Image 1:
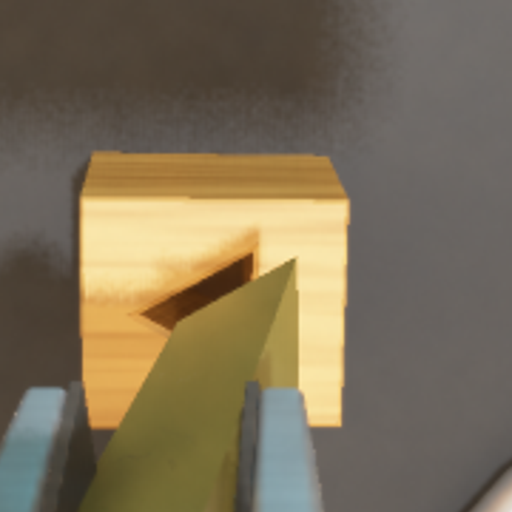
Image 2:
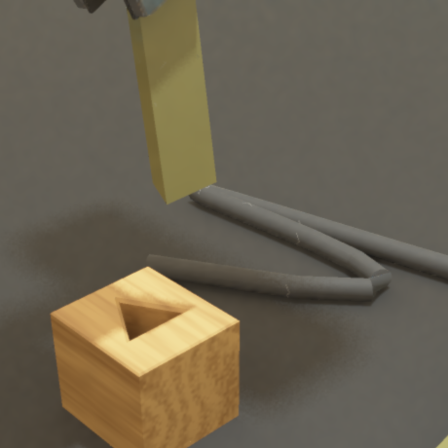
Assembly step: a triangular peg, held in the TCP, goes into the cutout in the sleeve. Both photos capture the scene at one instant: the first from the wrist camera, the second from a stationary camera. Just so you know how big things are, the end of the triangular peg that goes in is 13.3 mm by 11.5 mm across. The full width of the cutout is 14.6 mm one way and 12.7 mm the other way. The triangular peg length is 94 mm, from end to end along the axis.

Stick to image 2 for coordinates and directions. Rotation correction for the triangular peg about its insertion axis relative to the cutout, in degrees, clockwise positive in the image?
+2
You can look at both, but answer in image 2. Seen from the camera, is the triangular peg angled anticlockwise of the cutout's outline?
Yes
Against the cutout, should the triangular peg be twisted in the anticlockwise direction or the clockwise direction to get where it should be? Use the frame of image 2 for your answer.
clockwise
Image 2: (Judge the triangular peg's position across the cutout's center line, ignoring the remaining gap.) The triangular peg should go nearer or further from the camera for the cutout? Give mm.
Nearer, 2.2 mm.
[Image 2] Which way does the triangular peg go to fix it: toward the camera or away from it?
Toward the camera, 2.2 mm.
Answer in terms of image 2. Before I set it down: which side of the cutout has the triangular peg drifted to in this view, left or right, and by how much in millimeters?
Right, 8.2 millimeters
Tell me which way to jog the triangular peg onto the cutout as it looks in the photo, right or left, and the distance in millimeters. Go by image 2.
Left, 8.2 millimeters
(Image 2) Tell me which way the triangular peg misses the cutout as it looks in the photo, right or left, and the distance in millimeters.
Right, 8.2 millimeters
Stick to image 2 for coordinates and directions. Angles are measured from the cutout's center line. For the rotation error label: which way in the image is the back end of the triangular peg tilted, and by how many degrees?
Left, 5°
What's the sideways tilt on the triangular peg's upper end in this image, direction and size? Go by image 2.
Left, 5°
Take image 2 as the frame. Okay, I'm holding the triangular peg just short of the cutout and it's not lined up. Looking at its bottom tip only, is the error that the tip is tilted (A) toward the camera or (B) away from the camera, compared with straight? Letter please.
A
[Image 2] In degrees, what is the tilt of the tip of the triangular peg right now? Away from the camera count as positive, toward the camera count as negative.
-7°
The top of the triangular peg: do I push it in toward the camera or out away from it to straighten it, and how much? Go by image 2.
In toward the camera, 7 degrees
